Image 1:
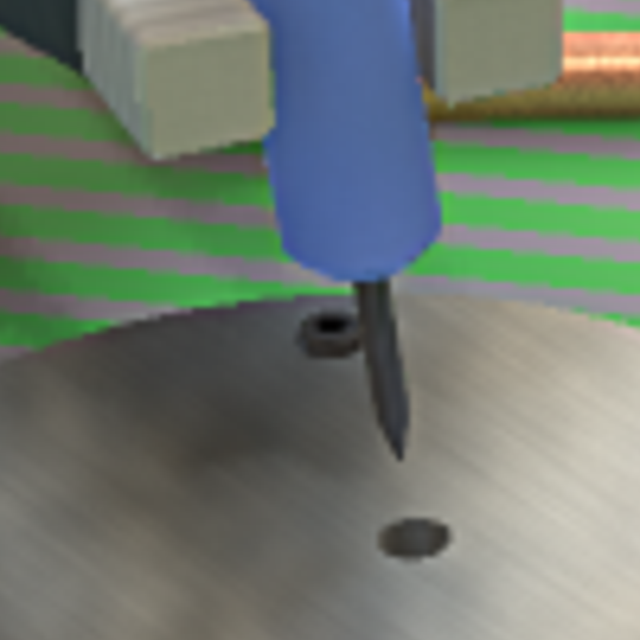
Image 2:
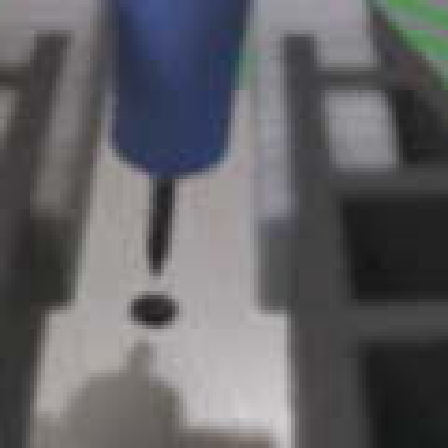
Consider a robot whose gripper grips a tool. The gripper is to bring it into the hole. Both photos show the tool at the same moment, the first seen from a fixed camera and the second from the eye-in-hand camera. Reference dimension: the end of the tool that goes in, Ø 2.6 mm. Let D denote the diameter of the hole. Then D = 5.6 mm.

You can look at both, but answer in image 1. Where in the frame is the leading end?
x=400, y=460
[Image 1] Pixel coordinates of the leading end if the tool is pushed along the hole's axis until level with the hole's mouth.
x=407, y=530
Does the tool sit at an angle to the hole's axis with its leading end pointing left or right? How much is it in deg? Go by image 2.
3° left
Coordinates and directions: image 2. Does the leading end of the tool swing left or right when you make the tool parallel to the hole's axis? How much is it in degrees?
3° right
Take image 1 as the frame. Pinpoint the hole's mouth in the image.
x=414, y=538
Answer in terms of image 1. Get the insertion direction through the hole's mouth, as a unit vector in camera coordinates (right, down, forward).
[0.01, 0.81, 0.59]
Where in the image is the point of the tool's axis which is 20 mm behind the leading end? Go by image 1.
x=360, y=221
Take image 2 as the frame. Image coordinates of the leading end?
x=154, y=278
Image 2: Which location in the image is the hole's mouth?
x=153, y=310
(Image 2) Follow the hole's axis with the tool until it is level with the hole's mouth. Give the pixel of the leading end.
x=153, y=318
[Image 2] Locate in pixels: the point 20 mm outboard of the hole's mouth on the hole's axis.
x=157, y=168
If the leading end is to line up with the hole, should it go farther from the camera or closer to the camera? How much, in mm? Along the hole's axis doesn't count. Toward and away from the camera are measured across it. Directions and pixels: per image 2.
1.3 mm farther
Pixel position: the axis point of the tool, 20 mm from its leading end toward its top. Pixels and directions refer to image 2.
x=169, y=132
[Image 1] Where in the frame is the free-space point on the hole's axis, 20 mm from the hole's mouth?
x=392, y=302
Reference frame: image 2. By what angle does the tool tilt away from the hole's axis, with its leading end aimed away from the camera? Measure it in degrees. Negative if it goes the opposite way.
2
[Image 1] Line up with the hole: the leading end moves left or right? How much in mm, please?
0.5 mm right
